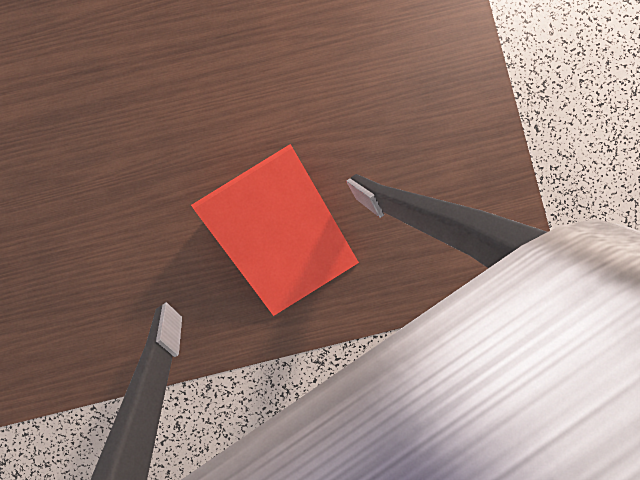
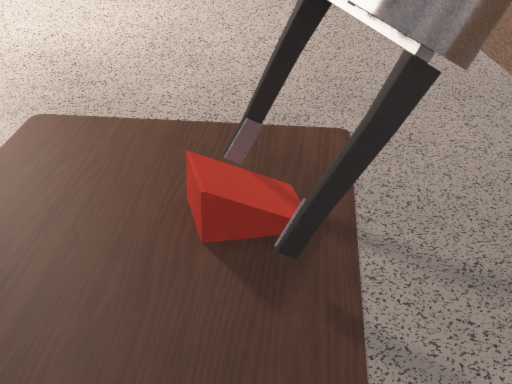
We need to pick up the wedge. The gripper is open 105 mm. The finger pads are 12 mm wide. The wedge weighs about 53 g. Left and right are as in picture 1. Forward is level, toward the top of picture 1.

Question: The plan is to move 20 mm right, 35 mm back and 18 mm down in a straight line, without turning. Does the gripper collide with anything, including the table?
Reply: Yes
